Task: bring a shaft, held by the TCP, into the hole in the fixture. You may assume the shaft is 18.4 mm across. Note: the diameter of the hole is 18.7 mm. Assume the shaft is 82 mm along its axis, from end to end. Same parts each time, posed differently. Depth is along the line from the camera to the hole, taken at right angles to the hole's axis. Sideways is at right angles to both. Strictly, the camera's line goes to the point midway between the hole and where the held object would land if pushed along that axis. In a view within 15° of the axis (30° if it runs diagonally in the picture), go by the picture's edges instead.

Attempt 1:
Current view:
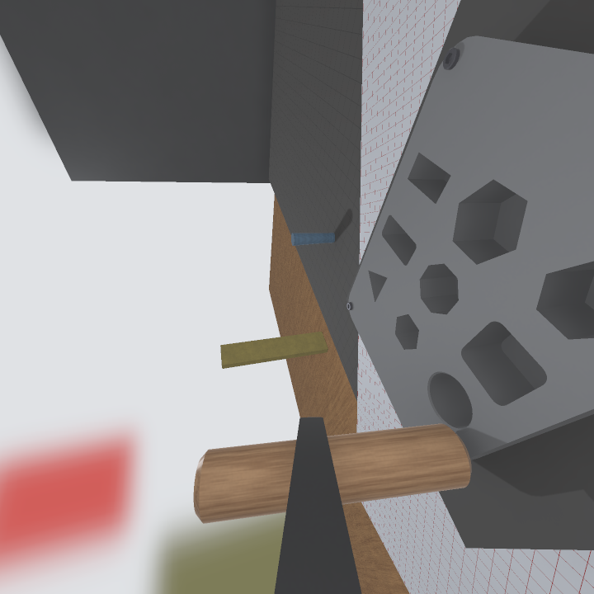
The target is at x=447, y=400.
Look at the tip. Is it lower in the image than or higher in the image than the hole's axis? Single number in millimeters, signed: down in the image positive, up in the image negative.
16
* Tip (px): x=455, y=453
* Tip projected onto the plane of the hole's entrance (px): x=464, y=450

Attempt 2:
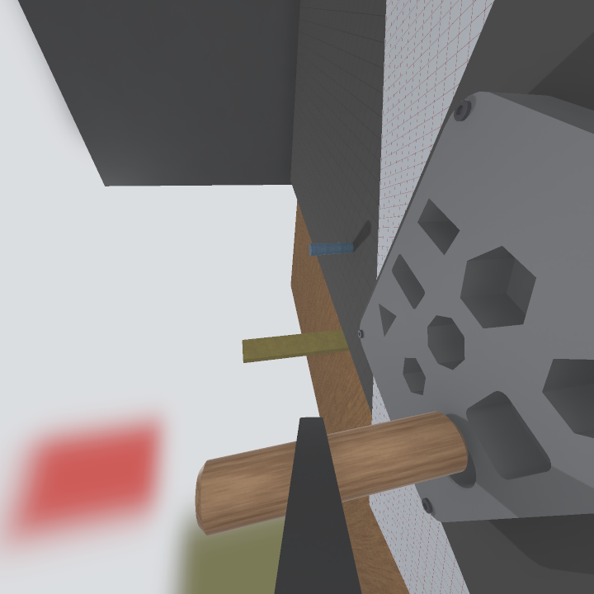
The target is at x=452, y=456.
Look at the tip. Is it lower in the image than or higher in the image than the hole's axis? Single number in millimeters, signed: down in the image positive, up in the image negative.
-5
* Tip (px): x=451, y=438
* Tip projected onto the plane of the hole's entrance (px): x=452, y=438

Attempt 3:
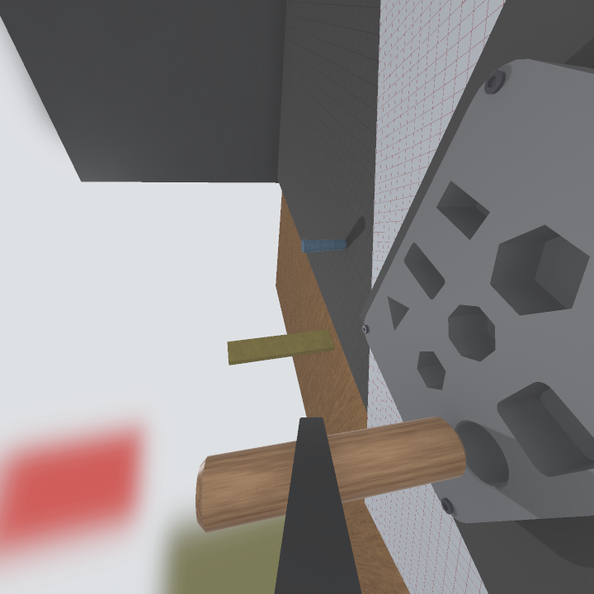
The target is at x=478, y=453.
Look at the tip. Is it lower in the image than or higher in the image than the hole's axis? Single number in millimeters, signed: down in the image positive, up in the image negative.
-4
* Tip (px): x=449, y=444
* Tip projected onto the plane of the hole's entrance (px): x=461, y=441

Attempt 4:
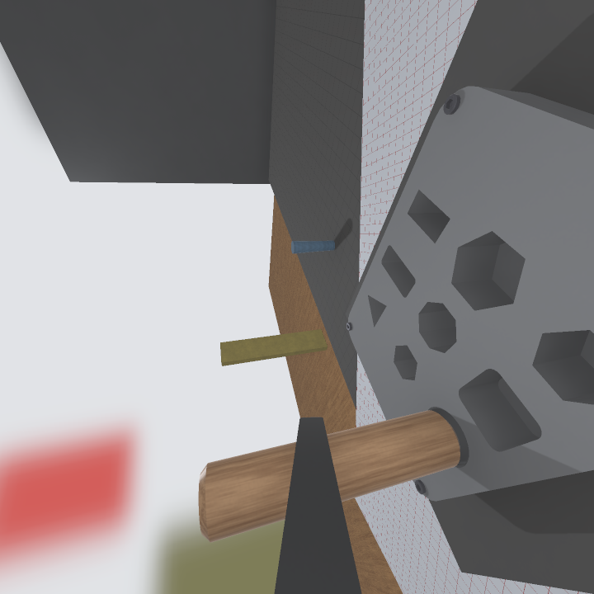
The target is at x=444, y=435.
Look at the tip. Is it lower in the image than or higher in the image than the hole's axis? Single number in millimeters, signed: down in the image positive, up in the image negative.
0
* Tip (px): x=443, y=436
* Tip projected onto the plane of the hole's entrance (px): x=444, y=435

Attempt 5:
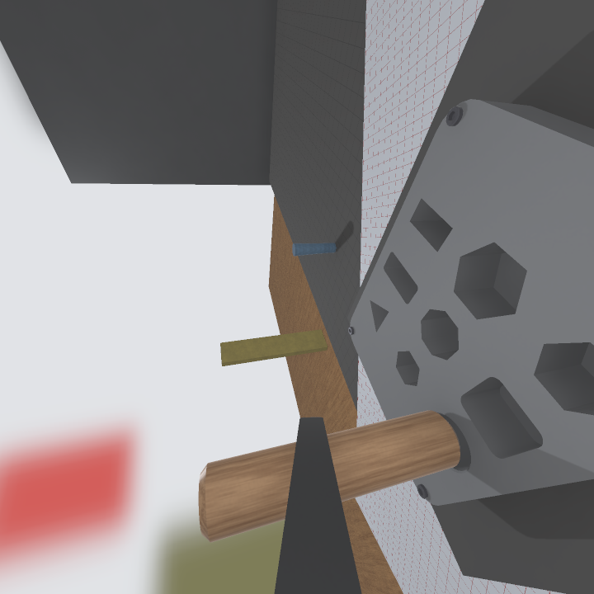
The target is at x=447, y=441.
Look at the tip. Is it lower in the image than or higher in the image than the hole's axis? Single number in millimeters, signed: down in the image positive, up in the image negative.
-2
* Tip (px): x=443, y=436
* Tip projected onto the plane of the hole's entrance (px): x=448, y=434

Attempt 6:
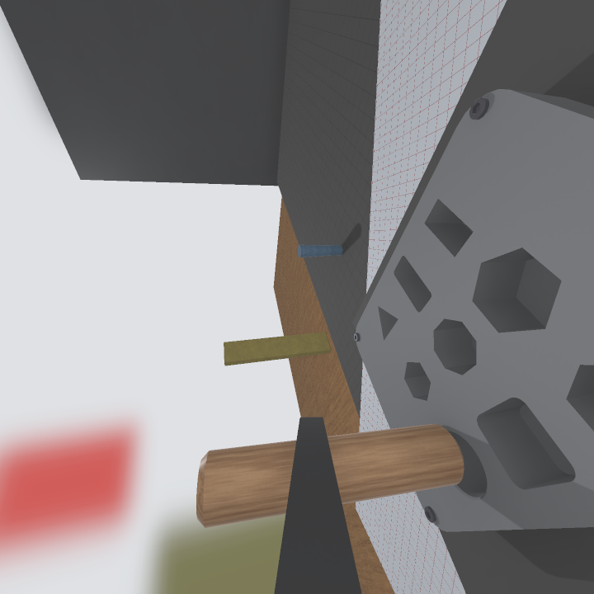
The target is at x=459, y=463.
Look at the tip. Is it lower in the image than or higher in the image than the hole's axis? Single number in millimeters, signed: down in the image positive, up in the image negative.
-4
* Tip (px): x=447, y=452
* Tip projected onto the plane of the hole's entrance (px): x=448, y=451
